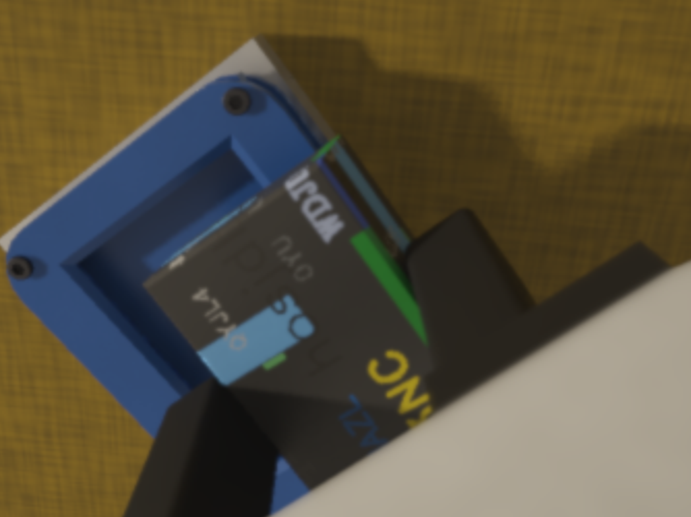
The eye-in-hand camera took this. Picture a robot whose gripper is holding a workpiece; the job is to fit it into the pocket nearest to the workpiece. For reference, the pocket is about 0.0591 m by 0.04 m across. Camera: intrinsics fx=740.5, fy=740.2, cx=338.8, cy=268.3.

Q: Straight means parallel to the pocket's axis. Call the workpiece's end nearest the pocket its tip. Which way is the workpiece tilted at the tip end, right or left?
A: Right
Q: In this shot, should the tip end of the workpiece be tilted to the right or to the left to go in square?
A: It should be tilted to the left.
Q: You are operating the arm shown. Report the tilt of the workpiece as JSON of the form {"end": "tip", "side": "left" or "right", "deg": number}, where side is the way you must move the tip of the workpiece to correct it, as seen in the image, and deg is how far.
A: {"end": "tip", "side": "left", "deg": 5.2}
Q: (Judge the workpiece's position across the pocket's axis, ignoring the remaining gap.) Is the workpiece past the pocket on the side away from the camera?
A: No
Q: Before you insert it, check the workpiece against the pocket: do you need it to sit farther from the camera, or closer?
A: Farther
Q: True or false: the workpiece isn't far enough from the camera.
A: True
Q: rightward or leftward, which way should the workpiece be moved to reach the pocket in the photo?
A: leftward
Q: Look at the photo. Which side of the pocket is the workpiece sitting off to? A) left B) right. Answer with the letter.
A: B
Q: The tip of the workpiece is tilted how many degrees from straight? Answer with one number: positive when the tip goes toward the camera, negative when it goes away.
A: -1.7°
